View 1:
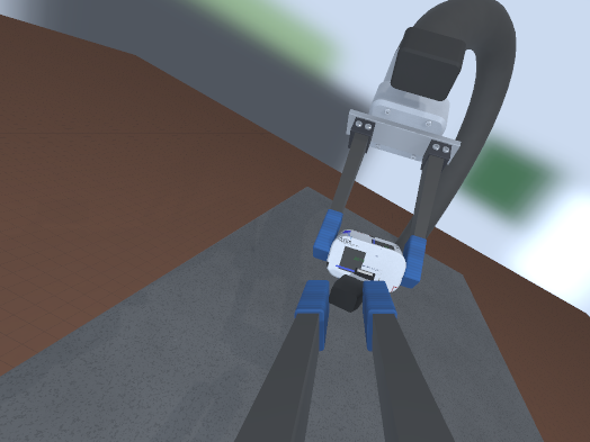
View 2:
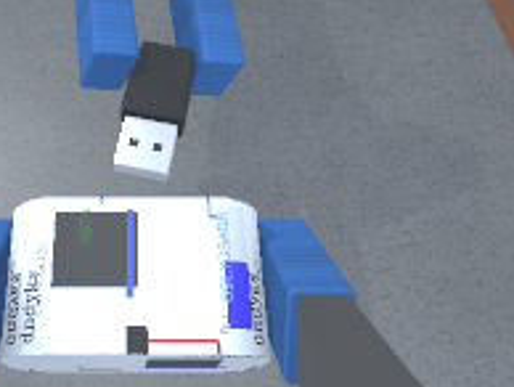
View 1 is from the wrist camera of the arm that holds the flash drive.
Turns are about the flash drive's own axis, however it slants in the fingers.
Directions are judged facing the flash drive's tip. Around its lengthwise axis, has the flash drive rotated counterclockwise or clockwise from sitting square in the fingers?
counterclockwise

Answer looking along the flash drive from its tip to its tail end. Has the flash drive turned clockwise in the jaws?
no
